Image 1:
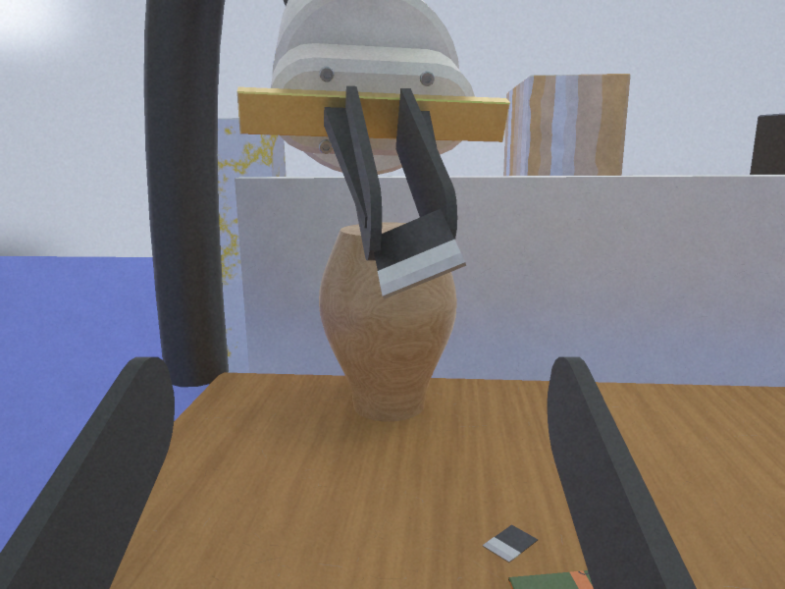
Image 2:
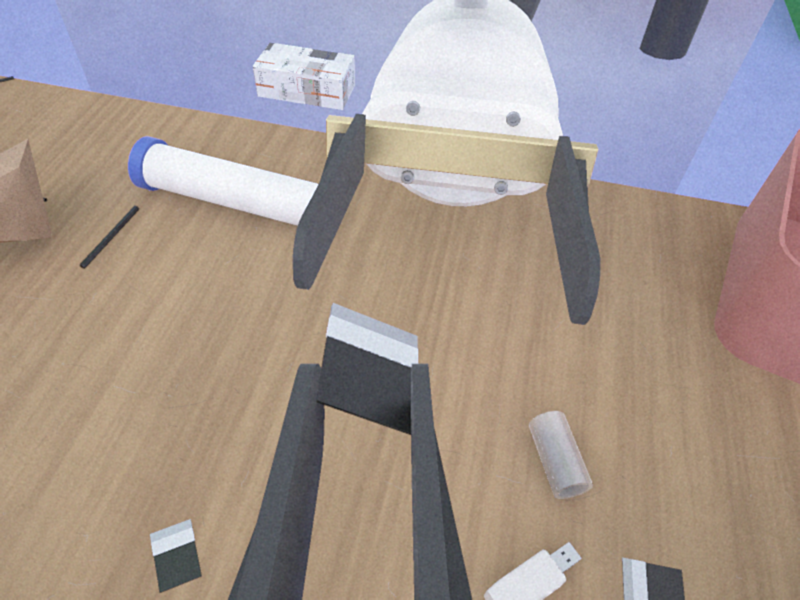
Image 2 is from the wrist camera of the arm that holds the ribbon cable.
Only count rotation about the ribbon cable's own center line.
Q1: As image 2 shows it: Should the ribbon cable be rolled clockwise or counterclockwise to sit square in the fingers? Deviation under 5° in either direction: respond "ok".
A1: counterclockwise
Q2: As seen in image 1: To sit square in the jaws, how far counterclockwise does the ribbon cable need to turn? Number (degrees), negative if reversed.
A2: -26
